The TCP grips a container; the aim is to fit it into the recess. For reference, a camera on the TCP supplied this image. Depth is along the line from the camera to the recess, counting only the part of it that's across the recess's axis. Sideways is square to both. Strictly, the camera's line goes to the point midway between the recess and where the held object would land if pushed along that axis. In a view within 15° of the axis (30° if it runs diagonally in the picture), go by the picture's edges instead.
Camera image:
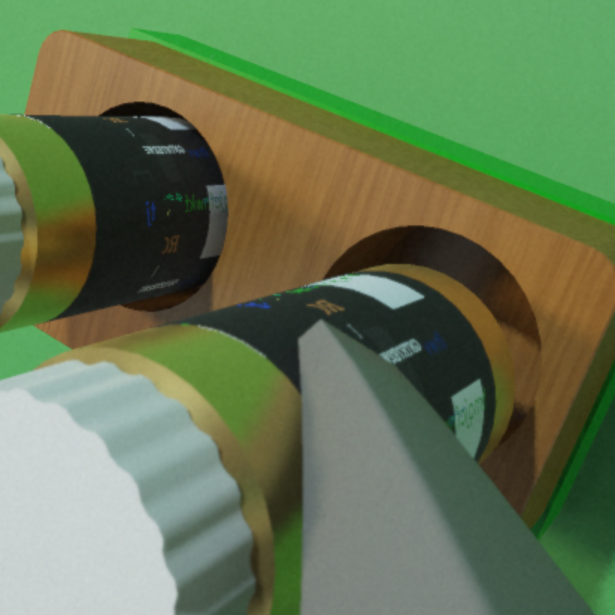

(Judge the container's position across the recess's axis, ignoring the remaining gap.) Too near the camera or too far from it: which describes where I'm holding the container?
Too near the camera.
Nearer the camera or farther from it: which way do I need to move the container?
Farther from it.
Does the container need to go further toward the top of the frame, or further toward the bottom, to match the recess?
Further toward the top
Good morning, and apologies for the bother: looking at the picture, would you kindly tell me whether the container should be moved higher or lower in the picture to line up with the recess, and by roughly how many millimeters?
Higher, by 3 mm
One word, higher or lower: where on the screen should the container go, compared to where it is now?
higher
